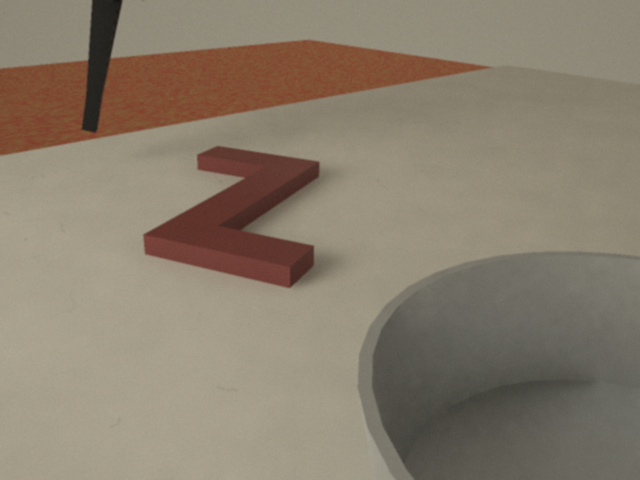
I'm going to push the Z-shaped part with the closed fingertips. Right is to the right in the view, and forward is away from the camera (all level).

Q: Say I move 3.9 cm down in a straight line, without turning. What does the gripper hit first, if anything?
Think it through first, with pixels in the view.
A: Path of the gripper's tip: [89, 129] to [95, 181]
Height above the table: 2.7 cm to -1.2 cm
After 2.7 cm, a finger hits the table at [100, 166].
Answer: The table
